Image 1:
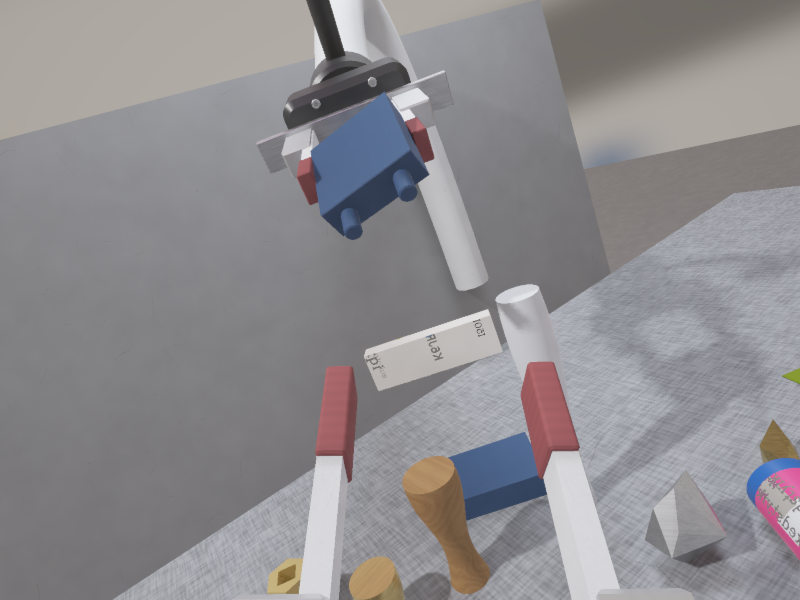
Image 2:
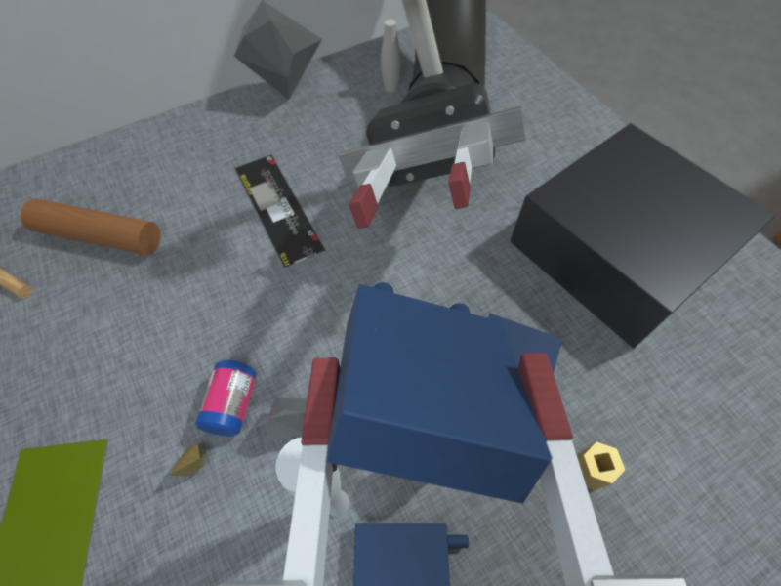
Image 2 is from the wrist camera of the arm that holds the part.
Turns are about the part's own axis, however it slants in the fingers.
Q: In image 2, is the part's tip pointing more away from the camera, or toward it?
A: Away
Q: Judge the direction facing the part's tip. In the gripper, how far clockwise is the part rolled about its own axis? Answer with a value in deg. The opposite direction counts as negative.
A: -18
